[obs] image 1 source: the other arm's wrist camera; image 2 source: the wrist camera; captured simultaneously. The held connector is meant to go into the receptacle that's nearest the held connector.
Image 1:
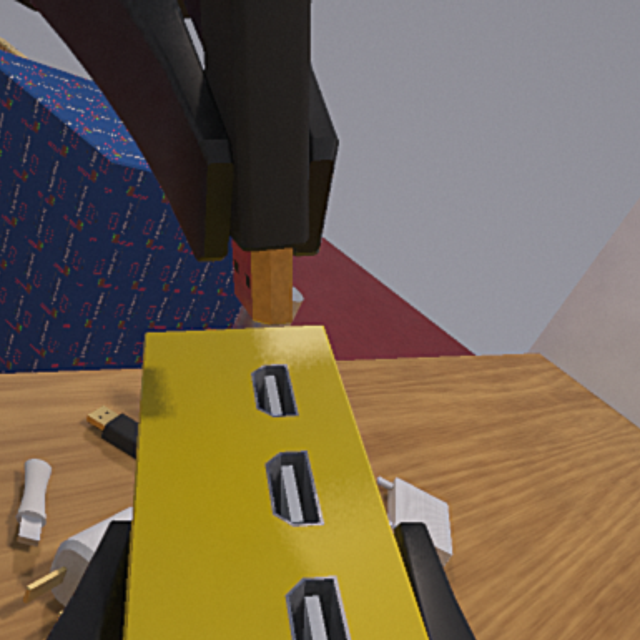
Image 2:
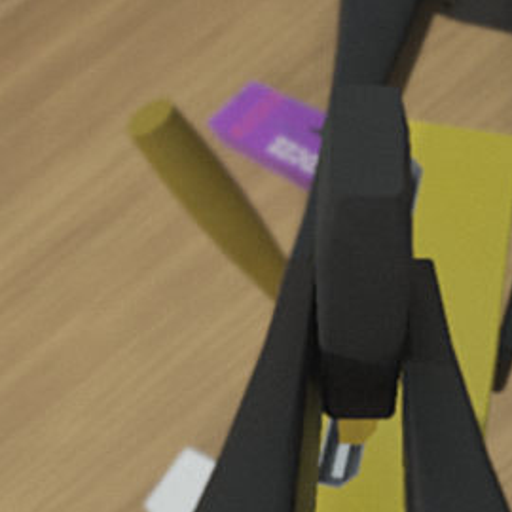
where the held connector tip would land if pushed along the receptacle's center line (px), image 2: [357, 439]
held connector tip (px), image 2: [358, 393]
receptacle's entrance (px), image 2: [345, 437]
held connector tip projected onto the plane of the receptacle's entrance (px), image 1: [261, 390]

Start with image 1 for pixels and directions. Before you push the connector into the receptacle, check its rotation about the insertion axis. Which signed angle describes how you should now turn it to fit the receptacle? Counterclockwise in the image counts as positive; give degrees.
-10°
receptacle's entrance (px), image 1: [273, 389]
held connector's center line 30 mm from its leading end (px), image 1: [252, 10]
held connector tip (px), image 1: [260, 306]
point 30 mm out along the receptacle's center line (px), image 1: [273, 145]

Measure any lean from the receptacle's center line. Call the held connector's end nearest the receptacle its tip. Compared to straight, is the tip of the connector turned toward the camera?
Yes
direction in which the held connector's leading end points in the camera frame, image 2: [-0.04, 0.50, 0.86]
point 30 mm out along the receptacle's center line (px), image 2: [345, 301]

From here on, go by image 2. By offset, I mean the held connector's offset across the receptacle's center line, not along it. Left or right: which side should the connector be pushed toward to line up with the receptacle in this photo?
left

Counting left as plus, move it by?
1.7 mm
